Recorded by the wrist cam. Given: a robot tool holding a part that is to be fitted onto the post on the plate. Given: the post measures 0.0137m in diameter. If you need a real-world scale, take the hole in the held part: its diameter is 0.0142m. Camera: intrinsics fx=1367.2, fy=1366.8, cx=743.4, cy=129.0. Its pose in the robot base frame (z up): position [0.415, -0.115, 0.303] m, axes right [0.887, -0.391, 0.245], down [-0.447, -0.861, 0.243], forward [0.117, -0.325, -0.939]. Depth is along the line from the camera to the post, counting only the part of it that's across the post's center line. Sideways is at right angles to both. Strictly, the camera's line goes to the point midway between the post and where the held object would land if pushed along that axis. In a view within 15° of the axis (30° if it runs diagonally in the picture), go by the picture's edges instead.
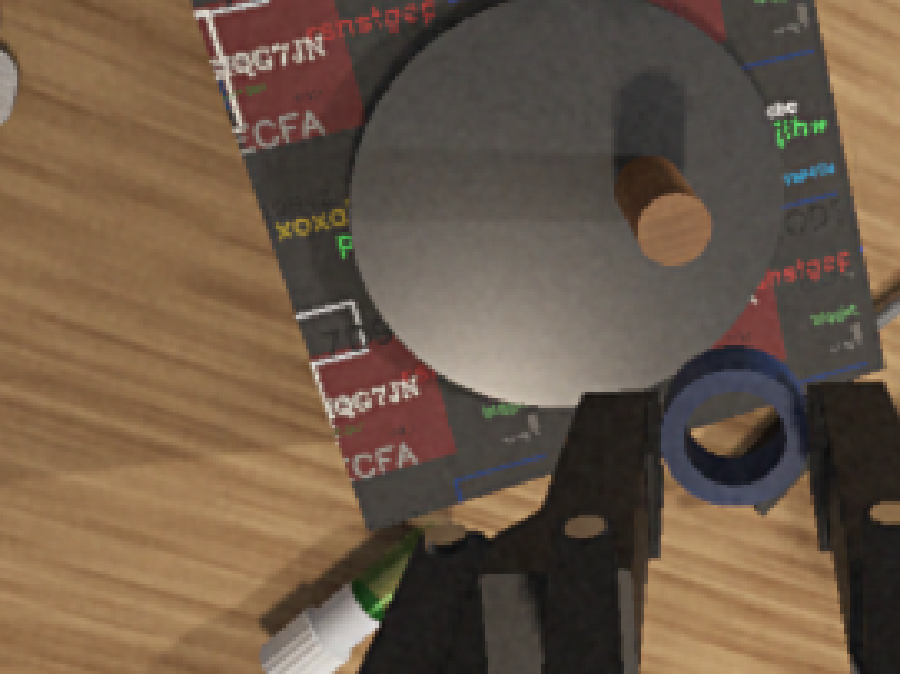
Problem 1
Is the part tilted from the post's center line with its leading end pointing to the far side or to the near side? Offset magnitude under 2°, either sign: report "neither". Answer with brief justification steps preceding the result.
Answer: Leading end at x=734, y=411
10 mm back along its center line: x=735, y=443
If it were straight, that would be at x=751, y=443
The difference has a component of 7.4 px to the near side
At about 6.39 px/mm, that's 7.4 / 6.39 = 1.2 mm
Its back end leans asin(1.2 / 10) = 7° that way, so its leading end points to the far side
Answer: far side
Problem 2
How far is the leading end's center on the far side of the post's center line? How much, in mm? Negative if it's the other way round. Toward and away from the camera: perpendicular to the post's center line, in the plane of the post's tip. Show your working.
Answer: Leading end at x=734, y=411, post at x=674, y=229
Gap along the axis ≈ 54.7 mm
Pushed straight on, it lands at x=662, y=279
Its miss has a component of 36.9 px to the far side
Scale that way ≈ 5.11 px/mm
Offset = 36.9 / 5.11 = 7.2 mm
Answer: +7.2
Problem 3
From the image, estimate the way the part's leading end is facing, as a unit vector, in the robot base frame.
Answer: [0.20, -0.10, -0.98]
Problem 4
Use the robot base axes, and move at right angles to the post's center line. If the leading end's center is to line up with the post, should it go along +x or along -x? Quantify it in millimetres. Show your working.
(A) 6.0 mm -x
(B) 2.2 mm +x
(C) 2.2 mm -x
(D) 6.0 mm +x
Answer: Move right ≈ 6.5 mm, along [1.00, 0.07, 0.00]
Move to the far side ≈ -7.2 mm, along [0.07, -1.00, 0.00]
x: 6.5 × 1.0 + -7.2 × 0.07 = 6.0 mm
Answer: D
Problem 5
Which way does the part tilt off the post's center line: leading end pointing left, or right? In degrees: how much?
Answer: 11° right
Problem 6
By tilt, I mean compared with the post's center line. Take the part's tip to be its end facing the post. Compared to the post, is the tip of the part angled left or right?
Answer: Right.
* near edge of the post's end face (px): x=656, y=198
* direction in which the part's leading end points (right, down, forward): [-0.02, -0.24, 0.97]
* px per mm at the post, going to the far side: 5.2
